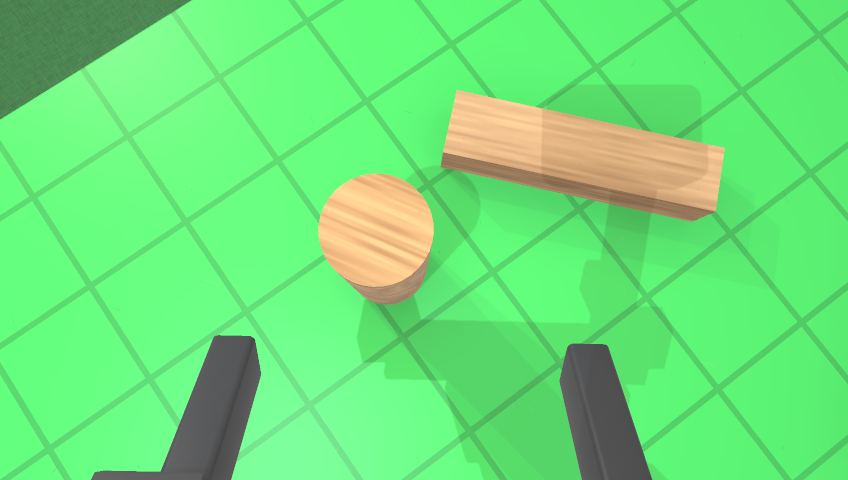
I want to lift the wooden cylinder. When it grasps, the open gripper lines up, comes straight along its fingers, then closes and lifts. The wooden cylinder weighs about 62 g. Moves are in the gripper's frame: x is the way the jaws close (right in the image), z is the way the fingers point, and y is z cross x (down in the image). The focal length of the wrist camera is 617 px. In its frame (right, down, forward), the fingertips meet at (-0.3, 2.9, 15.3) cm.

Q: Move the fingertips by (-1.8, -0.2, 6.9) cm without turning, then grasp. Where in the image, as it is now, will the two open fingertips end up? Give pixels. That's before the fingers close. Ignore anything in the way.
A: (249, 196) and (473, 202)

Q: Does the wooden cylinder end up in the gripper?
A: Yes

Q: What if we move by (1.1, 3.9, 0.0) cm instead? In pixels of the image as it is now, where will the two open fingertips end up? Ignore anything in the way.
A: (314, 450) and (577, 455)

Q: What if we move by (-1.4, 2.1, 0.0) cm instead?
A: (218, 406) and (499, 413)

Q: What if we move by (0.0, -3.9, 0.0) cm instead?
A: (236, 224) and (591, 233)

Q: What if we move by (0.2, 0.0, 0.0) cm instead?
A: (266, 353) and (568, 360)

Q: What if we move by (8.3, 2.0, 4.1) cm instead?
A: (554, 309) and (784, 315)

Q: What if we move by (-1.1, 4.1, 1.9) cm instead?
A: (255, 401) and (496, 406)

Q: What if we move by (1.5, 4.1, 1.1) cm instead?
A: (336, 425) and (584, 430)
